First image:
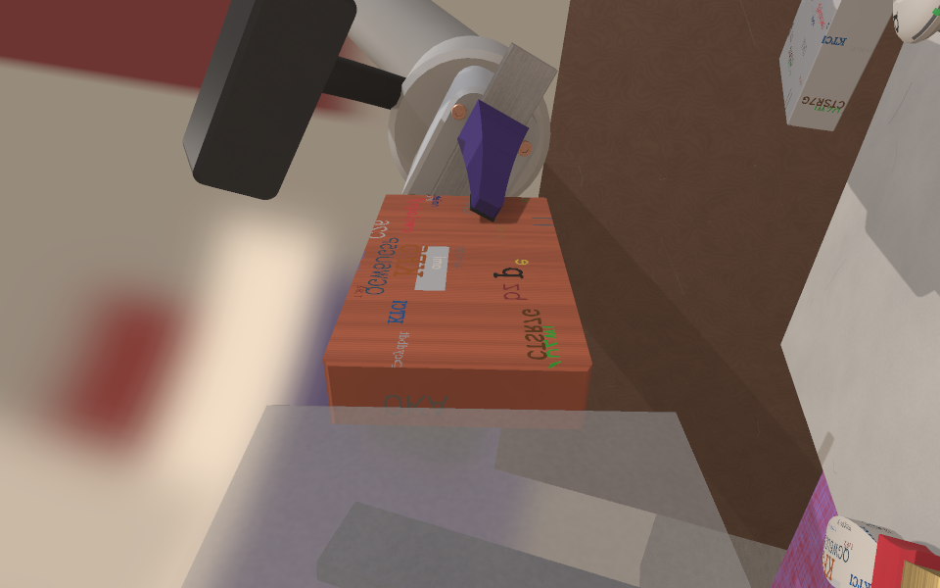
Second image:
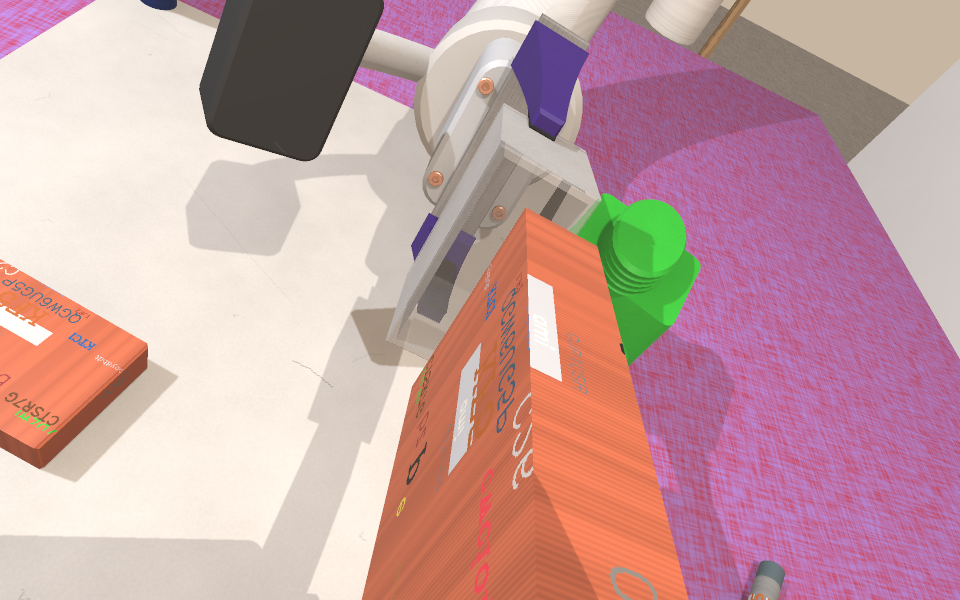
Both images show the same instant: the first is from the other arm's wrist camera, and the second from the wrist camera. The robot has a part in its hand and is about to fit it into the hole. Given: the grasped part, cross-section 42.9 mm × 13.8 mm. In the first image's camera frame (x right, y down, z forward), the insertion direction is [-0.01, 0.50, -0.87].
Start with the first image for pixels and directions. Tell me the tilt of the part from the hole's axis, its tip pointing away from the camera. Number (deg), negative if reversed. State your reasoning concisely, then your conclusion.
Tip at (457, 398)
50 mm back along its center line: (463, 261)
If it were straight, that would be at (463, 261)
The difference has a component of 0.0 px farther from the camera
At about 3.79 px/mm, that's 0.0 / 3.79 = 0.0 mm
Its rear end leans asin(0.0 / 50) = 0° that way
So: 0

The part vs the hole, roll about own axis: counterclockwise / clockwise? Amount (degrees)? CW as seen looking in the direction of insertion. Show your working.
Across its tip, its midline runs from (331, 395) to (582, 401)
Matched to the hole, that would run from (331, 396) to (582, 400)
So it's rolled about 0°
So: 0 degrees

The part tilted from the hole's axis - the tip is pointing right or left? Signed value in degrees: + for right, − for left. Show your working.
Tip at (457, 398)
50 mm back along its center line: (463, 261)
If it were straight, that would be at (463, 261)
The difference has a component of 0.0 px right
At about 4.23 px/mm, that's 0.0 / 4.23 = 0.0 mm
Its rear end leans asin(0.0 / 50) = 0° that way
So: 0

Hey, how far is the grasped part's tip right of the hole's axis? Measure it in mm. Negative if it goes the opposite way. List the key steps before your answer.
Tip at (457, 398), hole at (469, 470)
Gap along the axis ≈ 17.6 mm
Pushed straight in, it lands at (453, 481)
Its miss has a component of 16.6 px left
Scale that way ≈ 7.31 px/mm
Offset = 16.6 / 7.31 = 2.3 mm
So: -2.3

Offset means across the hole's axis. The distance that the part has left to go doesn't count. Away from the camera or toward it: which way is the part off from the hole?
away

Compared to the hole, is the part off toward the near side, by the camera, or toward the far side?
Toward the far side, 2.2 mm.

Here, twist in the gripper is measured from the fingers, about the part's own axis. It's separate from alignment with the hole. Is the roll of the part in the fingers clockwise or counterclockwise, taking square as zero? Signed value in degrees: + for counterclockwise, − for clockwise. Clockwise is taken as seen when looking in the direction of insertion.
-28
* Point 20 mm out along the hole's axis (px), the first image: (471, 379)
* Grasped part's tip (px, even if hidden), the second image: (497, 319)
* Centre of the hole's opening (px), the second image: (485, 276)
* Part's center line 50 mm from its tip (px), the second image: (484, 563)
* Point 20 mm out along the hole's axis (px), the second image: (479, 330)
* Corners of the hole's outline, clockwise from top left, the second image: (504, 156), (588, 204), (469, 374), (396, 339)
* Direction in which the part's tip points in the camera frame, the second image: [0.05, -0.51, 0.86]
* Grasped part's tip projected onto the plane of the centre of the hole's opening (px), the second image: (499, 273)

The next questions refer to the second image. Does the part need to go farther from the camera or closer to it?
Farther from the camera, by 1.1 mm.
